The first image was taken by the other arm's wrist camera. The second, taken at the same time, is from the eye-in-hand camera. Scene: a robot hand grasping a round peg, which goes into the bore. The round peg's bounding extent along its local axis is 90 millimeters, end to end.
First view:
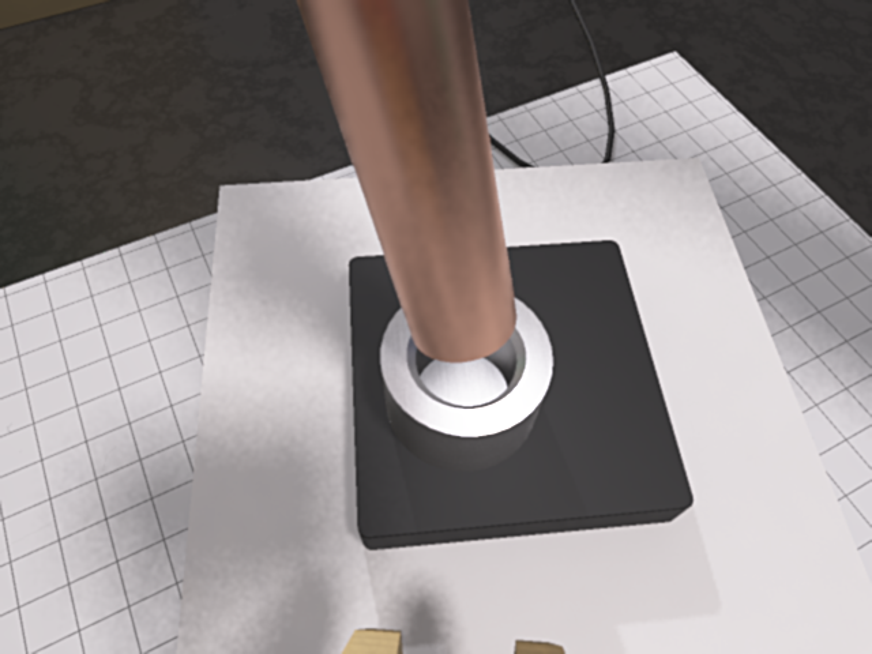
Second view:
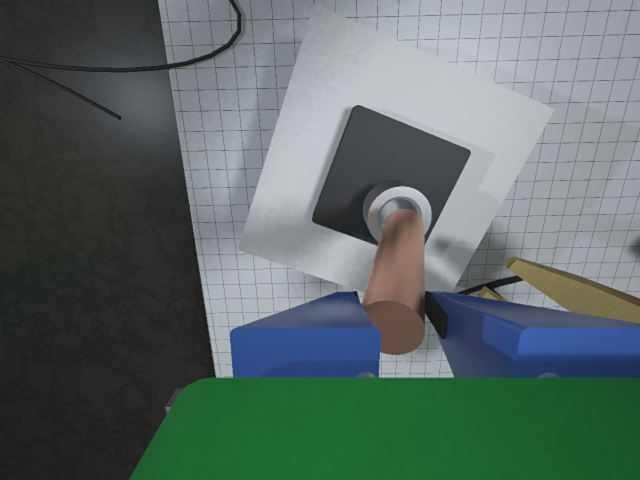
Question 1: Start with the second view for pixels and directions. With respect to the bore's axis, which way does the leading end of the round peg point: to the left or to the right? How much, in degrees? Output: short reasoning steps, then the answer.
Leading end at (403, 227)
50 mm back along its center line: (397, 270)
If it were straight, that would be at (431, 261)
The difference has a component of 31.5 px to the left
At about 2.32 px/mm, that's 31.5 / 2.32 = 13.6 mm
Its tail end leans asin(13.6 / 50) = 16° that way, so its leading end points to the right
So: 16 degrees right
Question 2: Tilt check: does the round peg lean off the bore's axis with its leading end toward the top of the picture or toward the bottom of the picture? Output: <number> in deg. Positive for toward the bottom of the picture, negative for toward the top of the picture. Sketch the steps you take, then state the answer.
Leading end at (403, 227)
50 mm back along its center line: (397, 270)
If it were straight, that would be at (431, 261)
The difference has a component of 11.0 px toward the bottom of the picture
At about 2.14 px/mm, that's 11.0 / 2.14 = 5.1 mm
Its tail end leans asin(5.1 / 50) = 6° that way, so its leading end points toward the top of the picture
So: -6
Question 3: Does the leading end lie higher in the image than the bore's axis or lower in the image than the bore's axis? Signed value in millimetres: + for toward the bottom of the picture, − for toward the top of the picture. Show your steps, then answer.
Leading end at (403, 227), bore at (399, 218)
Gap along the axis ≈ 14.5 mm
Pushed straight in, it lands at (398, 220)
Its miss has a component of 2.1 px toward the bottom of the picture
Scale that way ≈ 1.59 px/mm
Offset = 2.1 / 1.59 = 1.3 mm
So: 1.3
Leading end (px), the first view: (463, 320)
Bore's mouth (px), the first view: (466, 354)
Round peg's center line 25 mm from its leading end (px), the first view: (440, 228)
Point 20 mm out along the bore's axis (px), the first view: (472, 307)
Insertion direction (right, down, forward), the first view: [-0.02, 0.50, 0.86]
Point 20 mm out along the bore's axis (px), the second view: (407, 228)
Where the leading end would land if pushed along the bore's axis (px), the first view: (459, 353)
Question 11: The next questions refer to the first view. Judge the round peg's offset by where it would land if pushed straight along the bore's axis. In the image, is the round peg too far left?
Yes
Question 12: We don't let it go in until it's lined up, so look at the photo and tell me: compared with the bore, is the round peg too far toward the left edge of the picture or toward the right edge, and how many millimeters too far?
Toward the left edge, 1.5 mm
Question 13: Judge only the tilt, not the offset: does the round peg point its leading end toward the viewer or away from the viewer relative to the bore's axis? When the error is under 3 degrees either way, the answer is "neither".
Toward
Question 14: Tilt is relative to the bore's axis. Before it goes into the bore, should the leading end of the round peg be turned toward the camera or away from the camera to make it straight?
away
